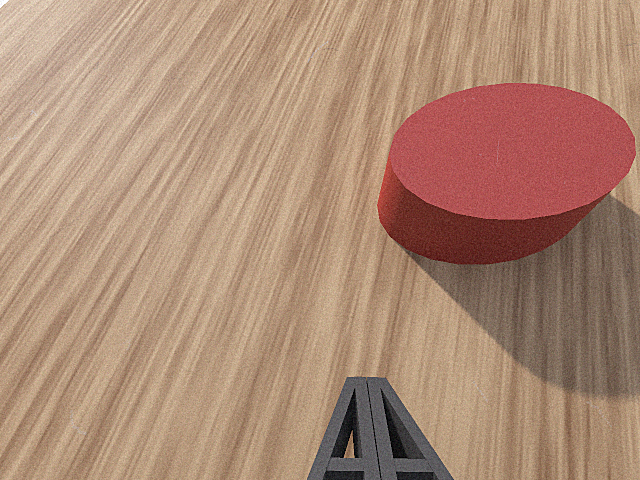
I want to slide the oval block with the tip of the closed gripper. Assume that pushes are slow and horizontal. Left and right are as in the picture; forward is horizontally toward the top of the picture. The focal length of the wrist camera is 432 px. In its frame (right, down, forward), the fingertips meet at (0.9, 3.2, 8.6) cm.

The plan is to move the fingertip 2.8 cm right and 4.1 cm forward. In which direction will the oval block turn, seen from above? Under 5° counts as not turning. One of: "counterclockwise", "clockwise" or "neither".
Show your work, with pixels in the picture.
The push goes from (364, 398) to (468, 222).
In the picture, it goes mostly up.
The center of mass is at (496, 173). Projected to the push's height, it's at (490, 184).
The push's line passes through the center of mass.
Pushing up, through the center of mass, slides it with almost no turn.
Answer: neither
